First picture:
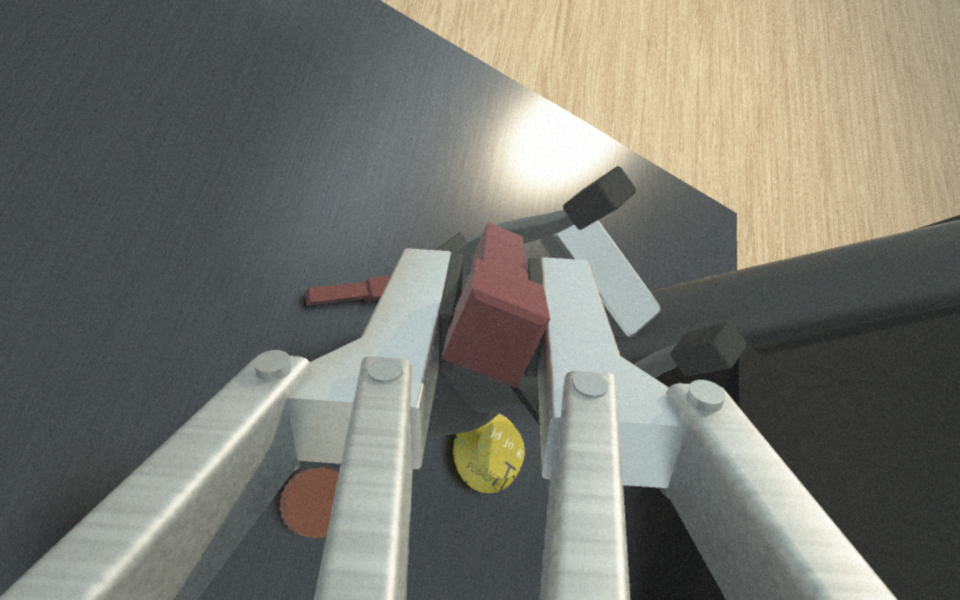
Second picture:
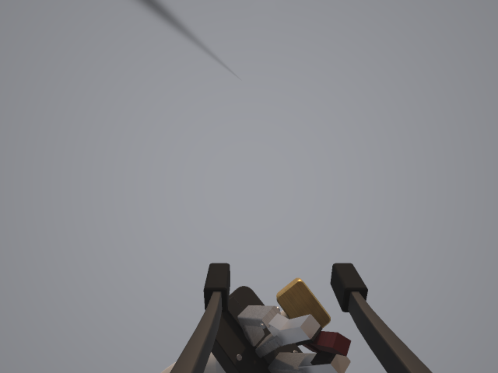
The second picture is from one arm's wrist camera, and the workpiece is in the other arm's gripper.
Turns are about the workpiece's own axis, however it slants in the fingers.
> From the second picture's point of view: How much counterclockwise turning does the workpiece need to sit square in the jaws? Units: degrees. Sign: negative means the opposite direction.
-19.4
